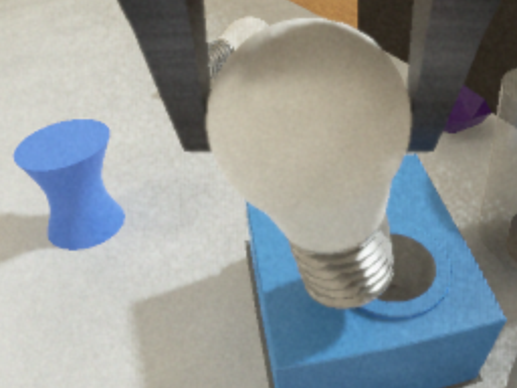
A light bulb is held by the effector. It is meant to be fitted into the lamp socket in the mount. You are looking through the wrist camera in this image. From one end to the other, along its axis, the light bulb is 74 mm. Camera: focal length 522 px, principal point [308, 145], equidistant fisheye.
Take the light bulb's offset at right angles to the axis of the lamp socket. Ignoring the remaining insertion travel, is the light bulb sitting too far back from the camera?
No.
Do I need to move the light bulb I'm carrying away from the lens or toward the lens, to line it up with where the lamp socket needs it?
I need to move it away from the lens.
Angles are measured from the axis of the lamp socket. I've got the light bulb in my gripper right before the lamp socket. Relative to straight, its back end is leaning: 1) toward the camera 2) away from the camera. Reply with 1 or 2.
1
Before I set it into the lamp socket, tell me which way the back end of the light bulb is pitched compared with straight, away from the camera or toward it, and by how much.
Toward the camera by 4°
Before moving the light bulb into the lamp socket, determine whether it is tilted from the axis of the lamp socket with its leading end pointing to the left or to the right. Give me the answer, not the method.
Right
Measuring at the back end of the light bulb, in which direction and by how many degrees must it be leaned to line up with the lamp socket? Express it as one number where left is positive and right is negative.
-11°
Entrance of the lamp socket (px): [392, 265]
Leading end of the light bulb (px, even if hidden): [348, 272]
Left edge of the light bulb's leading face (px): [308, 271]
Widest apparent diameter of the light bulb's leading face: 85 px
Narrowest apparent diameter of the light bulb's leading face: 66 px
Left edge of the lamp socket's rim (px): [347, 260]
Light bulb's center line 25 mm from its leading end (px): [333, 212]
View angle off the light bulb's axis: 37°
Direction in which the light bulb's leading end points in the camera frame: [0.21, 0.76, 0.62]
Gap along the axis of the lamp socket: 7.7 mm
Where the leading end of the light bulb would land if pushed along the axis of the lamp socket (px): [347, 289]
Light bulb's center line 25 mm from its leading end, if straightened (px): [354, 208]
